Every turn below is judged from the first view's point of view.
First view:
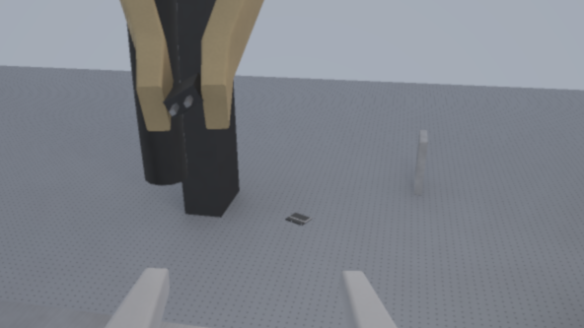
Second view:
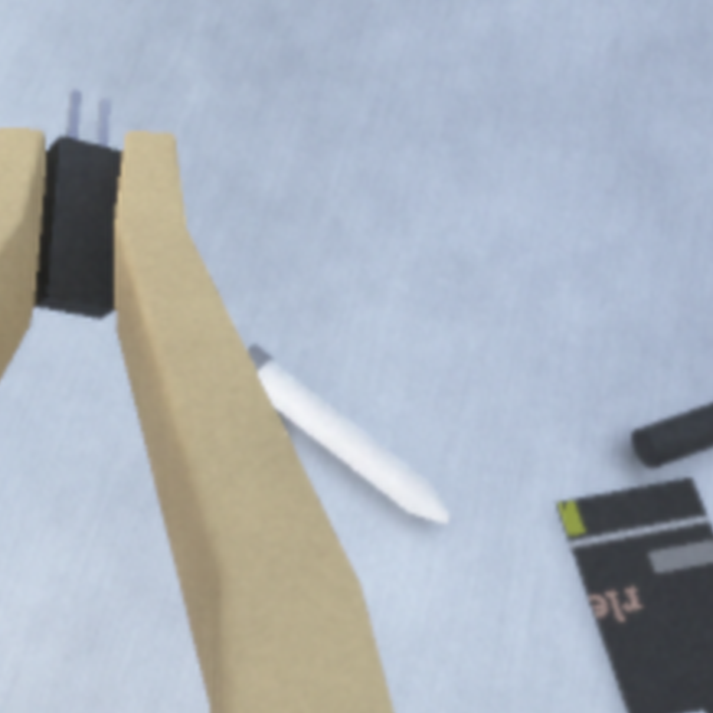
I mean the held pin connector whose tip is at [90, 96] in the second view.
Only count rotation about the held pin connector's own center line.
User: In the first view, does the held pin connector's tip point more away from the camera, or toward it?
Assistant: Toward
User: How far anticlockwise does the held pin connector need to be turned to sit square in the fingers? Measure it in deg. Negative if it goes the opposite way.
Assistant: -28
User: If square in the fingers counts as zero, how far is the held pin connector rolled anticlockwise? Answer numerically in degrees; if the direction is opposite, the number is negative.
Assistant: 28
